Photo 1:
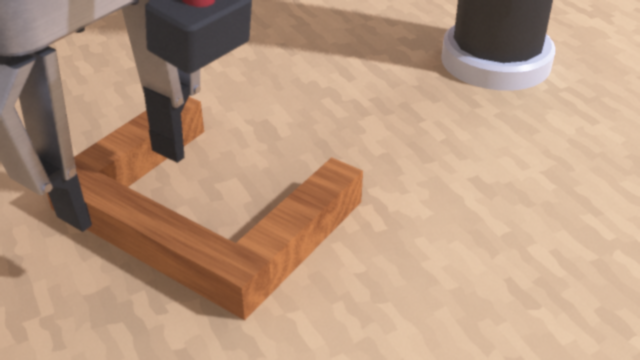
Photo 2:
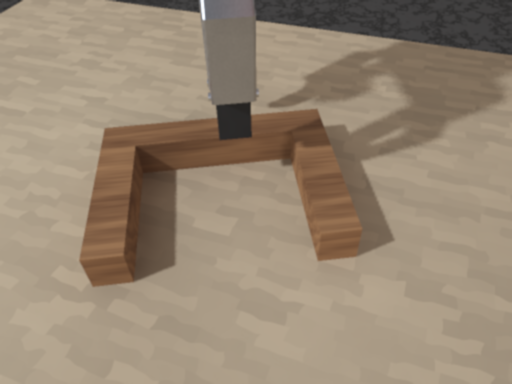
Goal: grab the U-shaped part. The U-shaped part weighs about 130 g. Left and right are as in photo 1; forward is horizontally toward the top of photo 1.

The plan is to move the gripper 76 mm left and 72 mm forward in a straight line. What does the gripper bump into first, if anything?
Nothing
